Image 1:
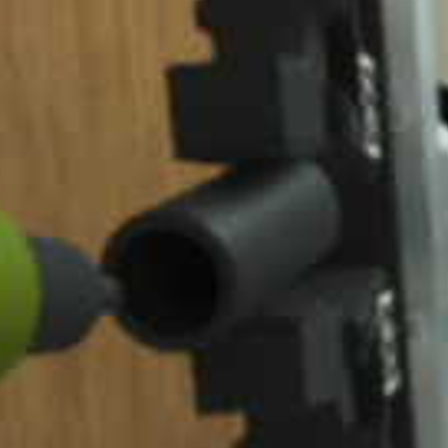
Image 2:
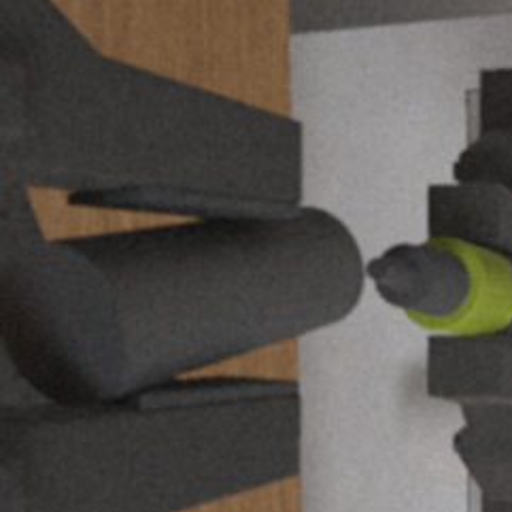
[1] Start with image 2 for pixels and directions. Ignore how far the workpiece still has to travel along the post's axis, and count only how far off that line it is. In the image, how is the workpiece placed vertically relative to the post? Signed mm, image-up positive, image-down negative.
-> -1.6 mm

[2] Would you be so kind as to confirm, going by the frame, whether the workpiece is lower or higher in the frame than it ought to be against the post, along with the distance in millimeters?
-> Lower, 1.6 mm

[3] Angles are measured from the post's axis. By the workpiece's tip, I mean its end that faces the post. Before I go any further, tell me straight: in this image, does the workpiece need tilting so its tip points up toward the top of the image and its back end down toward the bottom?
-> No

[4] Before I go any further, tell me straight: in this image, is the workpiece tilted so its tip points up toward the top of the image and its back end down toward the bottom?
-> Yes

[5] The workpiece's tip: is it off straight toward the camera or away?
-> Toward, by 3°.

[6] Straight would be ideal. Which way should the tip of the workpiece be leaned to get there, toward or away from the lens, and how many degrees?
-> Away from the lens, 3°

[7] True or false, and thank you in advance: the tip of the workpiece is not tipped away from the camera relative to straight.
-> True

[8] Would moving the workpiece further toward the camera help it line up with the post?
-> Yes

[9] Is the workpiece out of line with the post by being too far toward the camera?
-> No

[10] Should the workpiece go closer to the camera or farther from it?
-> Closer
